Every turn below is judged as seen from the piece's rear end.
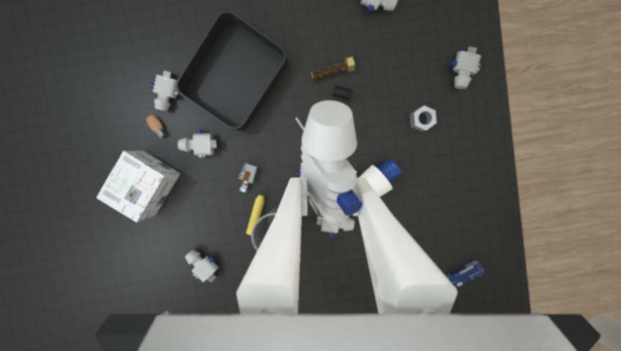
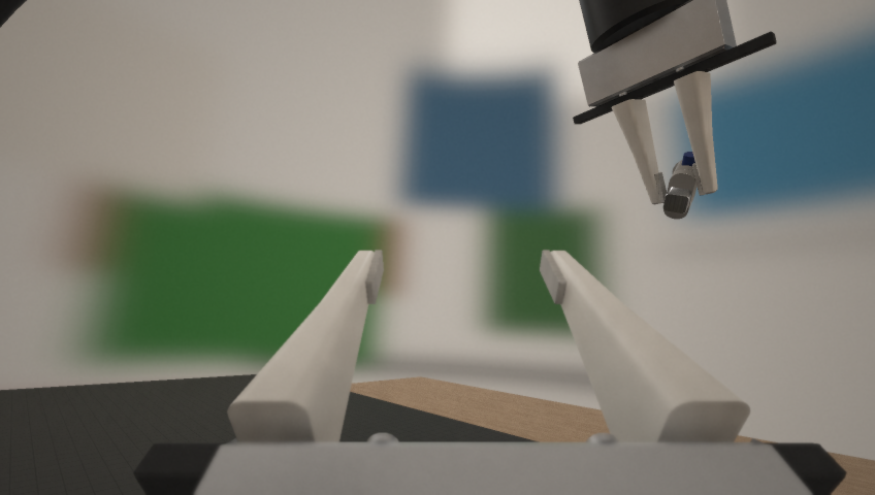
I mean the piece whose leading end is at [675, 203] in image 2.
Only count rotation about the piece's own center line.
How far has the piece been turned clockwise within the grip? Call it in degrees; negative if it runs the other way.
-26
